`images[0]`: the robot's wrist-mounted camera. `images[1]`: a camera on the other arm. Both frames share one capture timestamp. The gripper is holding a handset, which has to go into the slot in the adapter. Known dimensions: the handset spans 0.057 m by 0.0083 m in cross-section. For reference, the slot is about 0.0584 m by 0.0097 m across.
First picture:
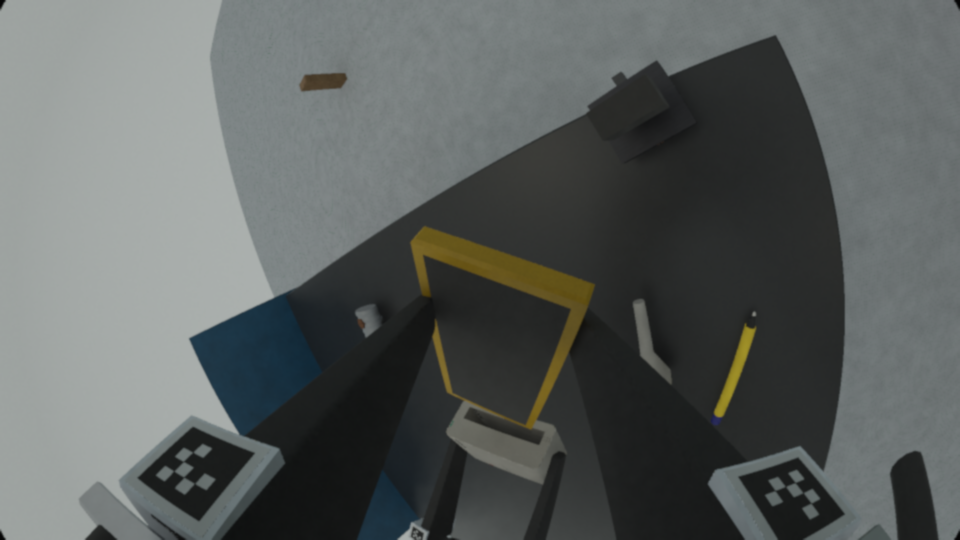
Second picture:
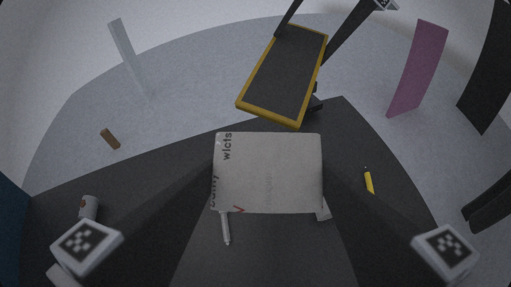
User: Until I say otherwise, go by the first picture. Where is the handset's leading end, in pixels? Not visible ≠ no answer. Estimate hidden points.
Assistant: [491, 406]
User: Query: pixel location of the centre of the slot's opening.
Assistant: [502, 425]
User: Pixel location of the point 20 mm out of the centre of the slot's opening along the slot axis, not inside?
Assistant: [492, 413]
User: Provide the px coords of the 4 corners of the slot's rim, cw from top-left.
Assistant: [469, 406], [545, 431], [539, 445], [463, 418]
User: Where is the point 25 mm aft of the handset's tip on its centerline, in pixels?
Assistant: [491, 392]
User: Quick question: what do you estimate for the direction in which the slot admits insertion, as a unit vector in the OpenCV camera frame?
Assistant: [0.34, 0.72, 0.60]
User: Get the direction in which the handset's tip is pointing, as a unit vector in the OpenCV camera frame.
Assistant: [0.01, 0.66, 0.75]
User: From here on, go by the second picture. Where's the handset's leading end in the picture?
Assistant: [265, 117]
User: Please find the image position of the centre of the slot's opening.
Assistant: [268, 141]
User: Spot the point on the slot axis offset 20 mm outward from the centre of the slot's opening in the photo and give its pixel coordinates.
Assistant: [268, 117]
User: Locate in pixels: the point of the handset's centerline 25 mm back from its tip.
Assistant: [276, 94]
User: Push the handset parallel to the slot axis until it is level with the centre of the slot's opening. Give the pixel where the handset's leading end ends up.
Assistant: [265, 142]
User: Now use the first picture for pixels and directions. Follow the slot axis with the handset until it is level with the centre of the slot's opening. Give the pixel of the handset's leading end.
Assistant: [501, 419]
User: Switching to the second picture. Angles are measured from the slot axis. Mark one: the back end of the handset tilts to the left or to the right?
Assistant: right
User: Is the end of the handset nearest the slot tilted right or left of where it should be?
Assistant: left
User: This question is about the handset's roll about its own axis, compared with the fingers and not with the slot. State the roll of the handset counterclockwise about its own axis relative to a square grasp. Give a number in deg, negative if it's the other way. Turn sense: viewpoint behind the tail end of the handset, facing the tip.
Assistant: -22
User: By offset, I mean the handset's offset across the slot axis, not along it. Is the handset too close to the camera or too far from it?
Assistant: Too far
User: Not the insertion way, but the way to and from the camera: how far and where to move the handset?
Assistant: 4 mm closer to the camera
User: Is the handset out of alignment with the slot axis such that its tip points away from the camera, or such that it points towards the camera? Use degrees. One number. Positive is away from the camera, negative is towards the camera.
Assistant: -1
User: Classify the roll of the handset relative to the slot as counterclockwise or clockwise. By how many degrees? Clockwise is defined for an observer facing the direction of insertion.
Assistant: 1 degree counterclockwise
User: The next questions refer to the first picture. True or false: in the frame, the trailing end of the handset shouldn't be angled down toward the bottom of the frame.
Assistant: True
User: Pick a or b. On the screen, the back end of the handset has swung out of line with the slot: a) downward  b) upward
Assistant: a
